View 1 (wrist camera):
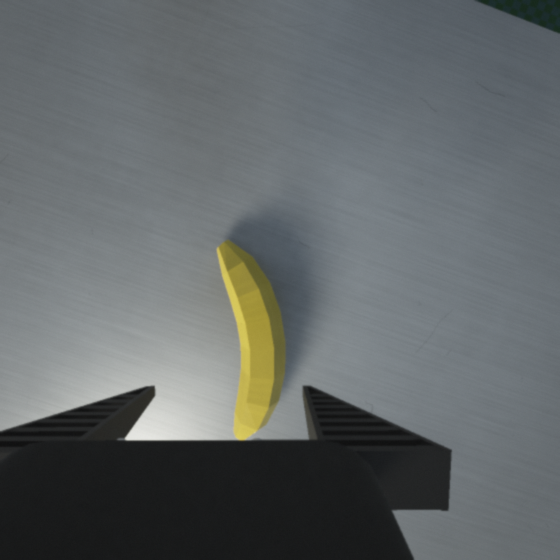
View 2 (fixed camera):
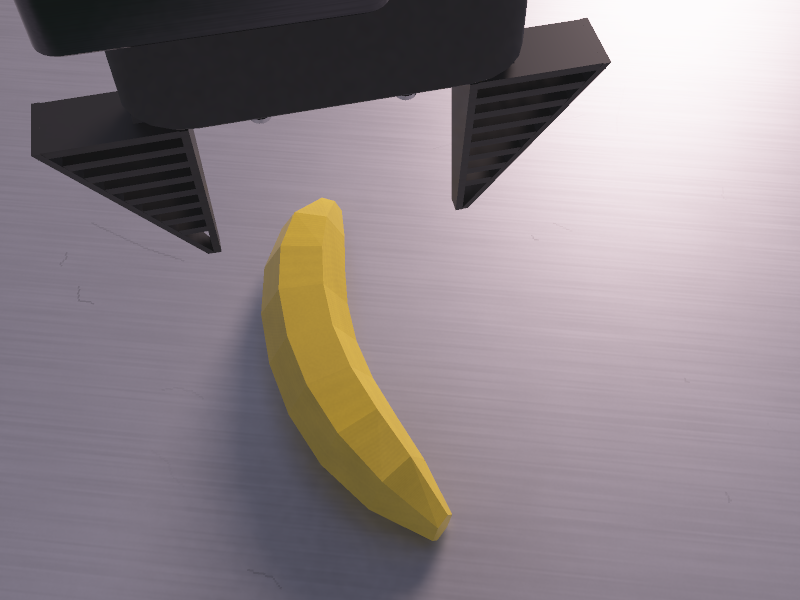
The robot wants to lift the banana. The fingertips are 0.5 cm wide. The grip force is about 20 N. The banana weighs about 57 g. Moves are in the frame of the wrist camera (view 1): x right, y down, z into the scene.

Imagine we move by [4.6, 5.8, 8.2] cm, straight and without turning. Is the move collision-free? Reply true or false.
false
